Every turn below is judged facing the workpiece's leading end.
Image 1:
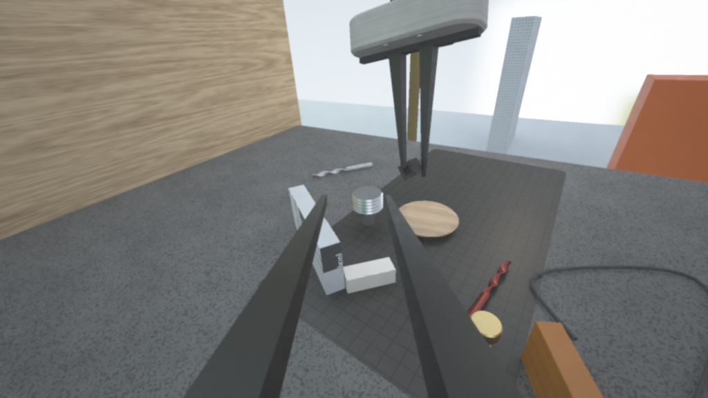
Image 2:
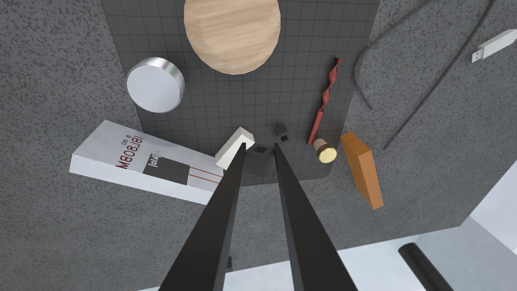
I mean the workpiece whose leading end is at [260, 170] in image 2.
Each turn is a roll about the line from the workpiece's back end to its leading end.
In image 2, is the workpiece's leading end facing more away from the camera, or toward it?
away
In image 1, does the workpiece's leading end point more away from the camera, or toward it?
toward
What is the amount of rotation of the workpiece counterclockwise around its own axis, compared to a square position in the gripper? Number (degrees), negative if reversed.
29
